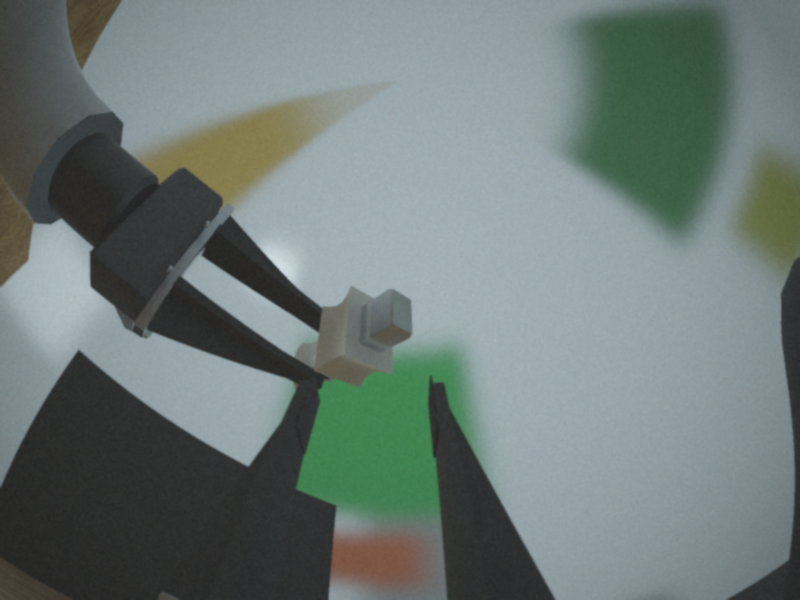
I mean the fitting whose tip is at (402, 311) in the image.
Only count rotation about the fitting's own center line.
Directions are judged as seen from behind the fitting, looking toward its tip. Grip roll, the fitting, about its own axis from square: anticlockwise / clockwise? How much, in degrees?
10° clockwise
